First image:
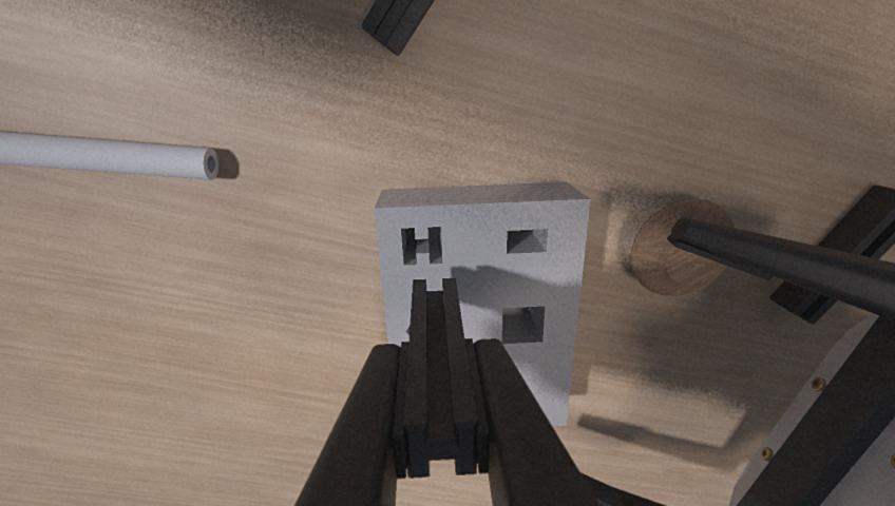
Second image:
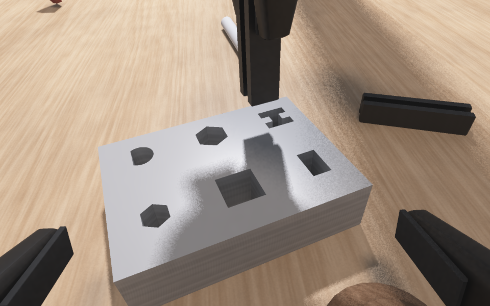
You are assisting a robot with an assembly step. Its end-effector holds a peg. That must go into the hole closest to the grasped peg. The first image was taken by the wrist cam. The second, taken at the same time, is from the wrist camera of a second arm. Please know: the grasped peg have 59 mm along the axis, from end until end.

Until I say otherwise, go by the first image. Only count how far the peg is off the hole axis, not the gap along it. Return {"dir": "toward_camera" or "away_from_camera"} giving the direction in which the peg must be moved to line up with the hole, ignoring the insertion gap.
{"dir": "toward_camera"}
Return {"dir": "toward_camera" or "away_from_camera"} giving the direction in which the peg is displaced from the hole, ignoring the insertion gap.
{"dir": "away_from_camera"}
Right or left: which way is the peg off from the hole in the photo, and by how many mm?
Right, 3.9 mm
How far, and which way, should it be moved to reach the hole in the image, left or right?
3.9 mm left
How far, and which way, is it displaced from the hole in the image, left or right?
3.9 mm right
